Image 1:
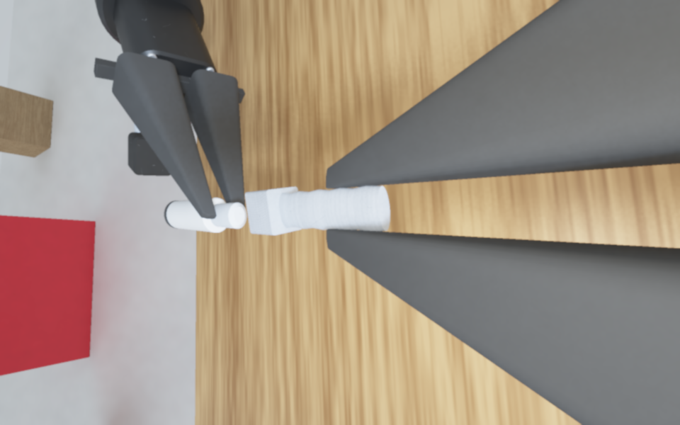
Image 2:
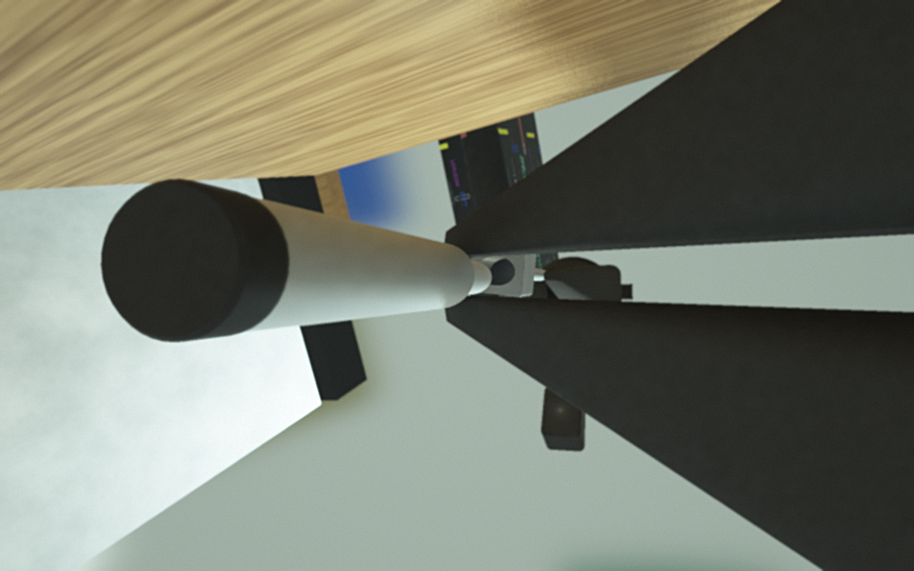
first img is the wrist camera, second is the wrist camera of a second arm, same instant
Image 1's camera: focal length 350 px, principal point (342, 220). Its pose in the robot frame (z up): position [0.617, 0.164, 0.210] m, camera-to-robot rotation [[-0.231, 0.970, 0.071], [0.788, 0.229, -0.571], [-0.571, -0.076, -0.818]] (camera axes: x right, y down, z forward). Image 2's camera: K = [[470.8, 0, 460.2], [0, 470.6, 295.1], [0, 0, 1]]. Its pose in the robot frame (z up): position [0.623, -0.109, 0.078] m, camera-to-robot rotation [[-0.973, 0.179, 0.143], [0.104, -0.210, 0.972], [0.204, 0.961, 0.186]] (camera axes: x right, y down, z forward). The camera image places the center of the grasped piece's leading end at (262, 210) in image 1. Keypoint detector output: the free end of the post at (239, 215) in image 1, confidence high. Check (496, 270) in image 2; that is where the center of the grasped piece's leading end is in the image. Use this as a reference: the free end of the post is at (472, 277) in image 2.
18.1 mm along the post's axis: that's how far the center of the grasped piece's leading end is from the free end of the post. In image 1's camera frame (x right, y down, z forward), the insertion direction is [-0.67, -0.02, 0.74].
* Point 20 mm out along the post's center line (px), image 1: (259, 216)
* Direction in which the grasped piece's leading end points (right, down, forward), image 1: [-0.67, -0.01, 0.74]
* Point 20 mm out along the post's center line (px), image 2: (490, 278)
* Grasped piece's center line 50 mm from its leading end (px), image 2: (527, 273)
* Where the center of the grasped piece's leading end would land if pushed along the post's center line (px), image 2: (479, 268)
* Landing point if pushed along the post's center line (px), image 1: (244, 210)
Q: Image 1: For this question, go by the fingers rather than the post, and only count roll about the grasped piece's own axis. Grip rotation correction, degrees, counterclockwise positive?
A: -8°
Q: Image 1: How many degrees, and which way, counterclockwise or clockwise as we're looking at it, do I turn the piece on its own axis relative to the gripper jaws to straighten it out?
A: 8 degrees clockwise
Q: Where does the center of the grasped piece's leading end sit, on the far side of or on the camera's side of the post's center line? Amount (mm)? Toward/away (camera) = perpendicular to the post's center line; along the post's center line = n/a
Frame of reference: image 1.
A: Far side, 2 mm
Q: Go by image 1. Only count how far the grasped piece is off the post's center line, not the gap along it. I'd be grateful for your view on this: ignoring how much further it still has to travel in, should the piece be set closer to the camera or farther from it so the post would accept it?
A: closer
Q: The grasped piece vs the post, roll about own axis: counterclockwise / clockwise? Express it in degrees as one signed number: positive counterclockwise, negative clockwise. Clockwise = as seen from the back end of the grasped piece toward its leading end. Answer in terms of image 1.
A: +8
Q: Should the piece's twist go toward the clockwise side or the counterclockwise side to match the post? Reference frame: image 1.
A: clockwise
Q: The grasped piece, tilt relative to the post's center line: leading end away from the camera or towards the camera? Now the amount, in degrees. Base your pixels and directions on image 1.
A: 0°
